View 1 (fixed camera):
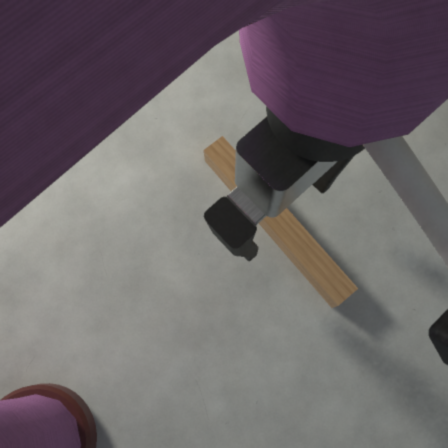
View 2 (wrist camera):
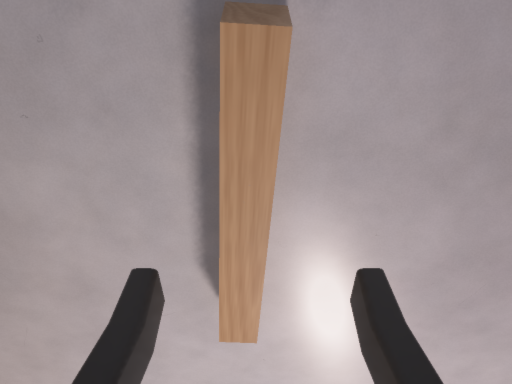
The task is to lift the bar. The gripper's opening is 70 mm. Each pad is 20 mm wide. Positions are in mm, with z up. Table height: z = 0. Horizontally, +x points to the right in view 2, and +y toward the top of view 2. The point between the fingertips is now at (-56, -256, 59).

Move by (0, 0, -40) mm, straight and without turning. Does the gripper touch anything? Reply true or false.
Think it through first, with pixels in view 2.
Path of the gripper's tip: (257, 286) to (257, 214)
Height above the table: 59 mm to 19 mm
Nothing is in the way.
Answer: false

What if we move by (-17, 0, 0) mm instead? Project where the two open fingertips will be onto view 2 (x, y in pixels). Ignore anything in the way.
(114, 286) and (306, 286)

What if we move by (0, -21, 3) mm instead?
(168, 326) and (345, 326)

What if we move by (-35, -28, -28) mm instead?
(106, 276) and (257, 276)

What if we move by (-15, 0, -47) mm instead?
(149, 204) and (301, 203)

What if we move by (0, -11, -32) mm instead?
(178, 245) and (335, 244)

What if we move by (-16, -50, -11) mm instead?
(147, 335) and (298, 335)
